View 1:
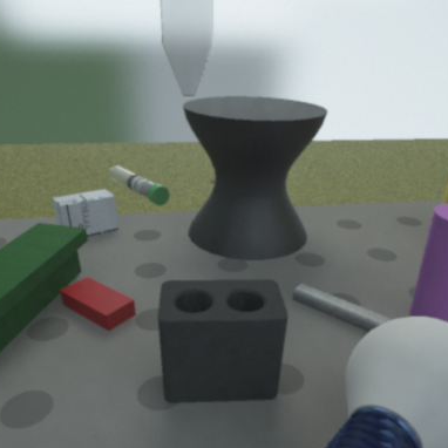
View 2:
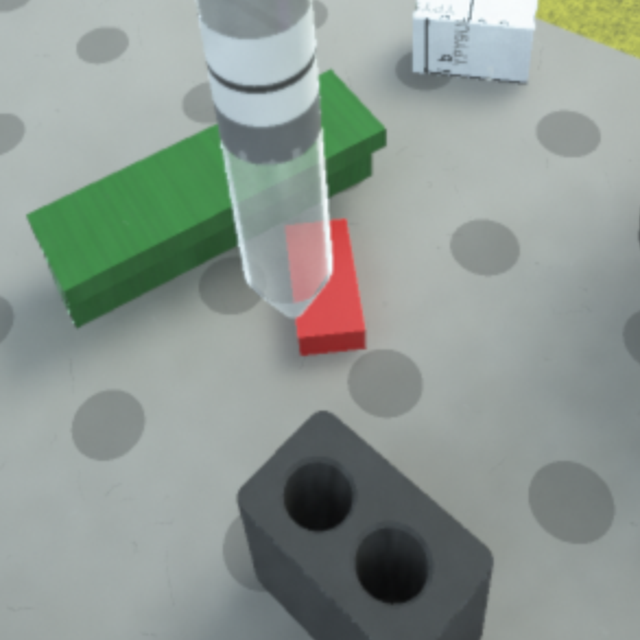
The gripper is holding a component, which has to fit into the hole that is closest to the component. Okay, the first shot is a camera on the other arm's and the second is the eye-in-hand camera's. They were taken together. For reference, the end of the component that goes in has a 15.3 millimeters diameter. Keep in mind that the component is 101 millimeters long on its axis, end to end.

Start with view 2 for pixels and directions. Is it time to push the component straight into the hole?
Yes. It's lined up and straight, so push it straight in.
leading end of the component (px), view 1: (188, 95)
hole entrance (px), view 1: (193, 300)
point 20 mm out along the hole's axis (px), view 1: (192, 258)
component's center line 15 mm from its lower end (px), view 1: (187, 40)
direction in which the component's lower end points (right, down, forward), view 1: [-0.03, 0.83, 0.56]
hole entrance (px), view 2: (317, 494)
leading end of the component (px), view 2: (293, 308)
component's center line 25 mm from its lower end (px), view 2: (282, 226)
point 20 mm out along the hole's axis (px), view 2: (312, 455)
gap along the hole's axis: 78.6 mm
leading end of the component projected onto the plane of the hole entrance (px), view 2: (317, 492)
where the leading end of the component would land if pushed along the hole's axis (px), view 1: (192, 300)
